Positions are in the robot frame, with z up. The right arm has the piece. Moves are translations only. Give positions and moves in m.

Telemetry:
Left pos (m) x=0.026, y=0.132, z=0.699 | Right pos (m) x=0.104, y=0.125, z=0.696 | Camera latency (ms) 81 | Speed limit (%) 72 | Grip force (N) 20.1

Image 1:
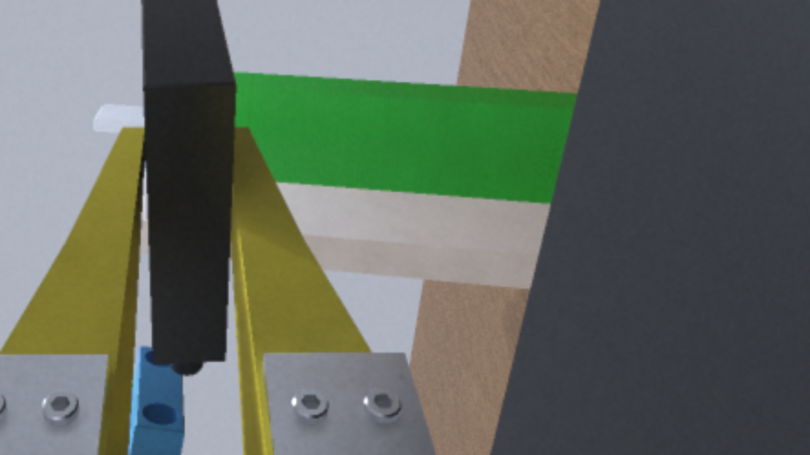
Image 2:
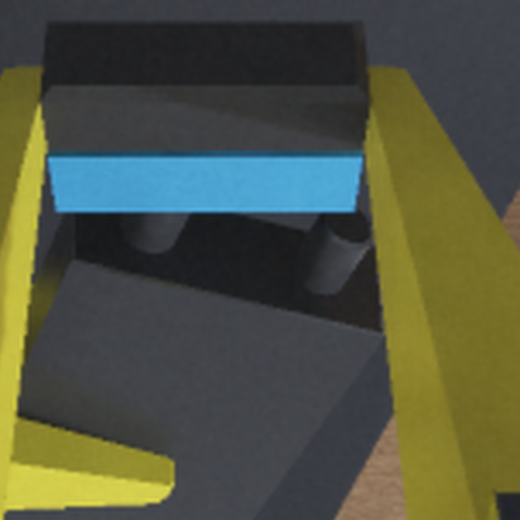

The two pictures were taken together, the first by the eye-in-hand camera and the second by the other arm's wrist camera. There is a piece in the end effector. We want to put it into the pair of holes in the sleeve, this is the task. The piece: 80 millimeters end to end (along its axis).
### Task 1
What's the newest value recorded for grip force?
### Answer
20.1 N

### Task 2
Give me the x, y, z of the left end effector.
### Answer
x=0.026, y=0.132, z=0.699
